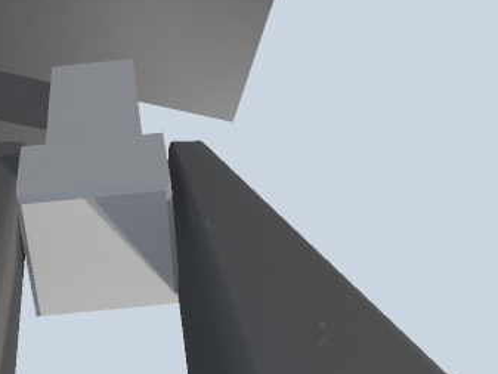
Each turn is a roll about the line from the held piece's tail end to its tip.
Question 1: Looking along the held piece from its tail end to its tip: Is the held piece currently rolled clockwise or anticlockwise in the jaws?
anticlockwise

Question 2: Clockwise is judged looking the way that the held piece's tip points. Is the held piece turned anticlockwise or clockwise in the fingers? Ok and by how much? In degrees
anticlockwise, 6°

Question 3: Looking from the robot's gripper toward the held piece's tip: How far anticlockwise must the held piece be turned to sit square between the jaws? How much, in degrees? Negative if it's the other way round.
-6

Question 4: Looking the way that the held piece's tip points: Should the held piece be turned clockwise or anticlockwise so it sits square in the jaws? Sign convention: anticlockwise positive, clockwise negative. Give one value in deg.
-6

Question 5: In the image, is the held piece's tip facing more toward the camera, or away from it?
away
